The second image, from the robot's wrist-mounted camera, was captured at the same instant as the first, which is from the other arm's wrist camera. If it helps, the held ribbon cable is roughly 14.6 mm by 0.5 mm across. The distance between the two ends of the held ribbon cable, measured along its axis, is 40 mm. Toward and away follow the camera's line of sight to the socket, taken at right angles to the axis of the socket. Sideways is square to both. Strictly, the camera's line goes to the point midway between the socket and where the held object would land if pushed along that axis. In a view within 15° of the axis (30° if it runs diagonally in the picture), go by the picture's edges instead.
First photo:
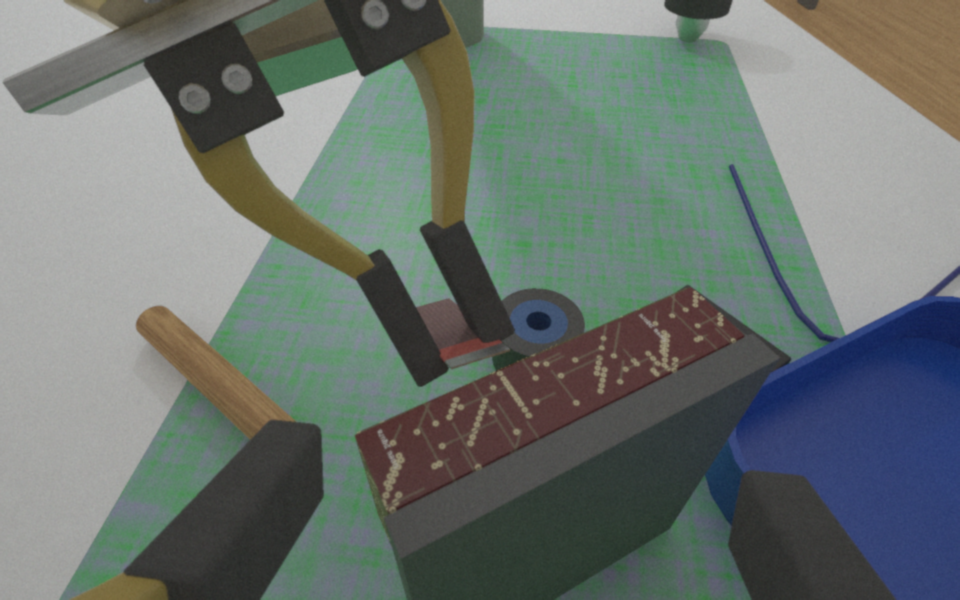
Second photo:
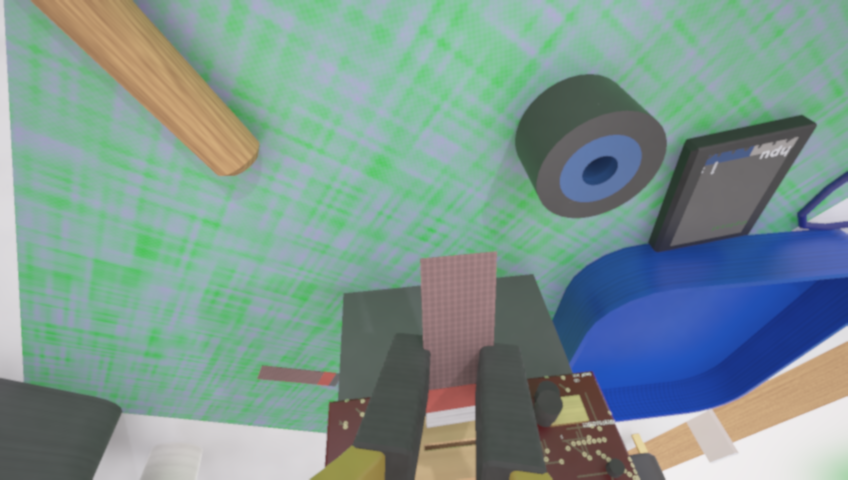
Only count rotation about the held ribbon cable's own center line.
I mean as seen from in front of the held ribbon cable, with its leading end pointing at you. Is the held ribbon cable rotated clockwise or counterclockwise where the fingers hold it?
clockwise

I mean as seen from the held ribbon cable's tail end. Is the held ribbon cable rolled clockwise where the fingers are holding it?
no

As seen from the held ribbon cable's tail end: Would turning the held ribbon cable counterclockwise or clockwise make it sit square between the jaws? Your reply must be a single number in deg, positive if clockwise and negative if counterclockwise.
17

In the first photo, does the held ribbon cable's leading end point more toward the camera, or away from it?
toward
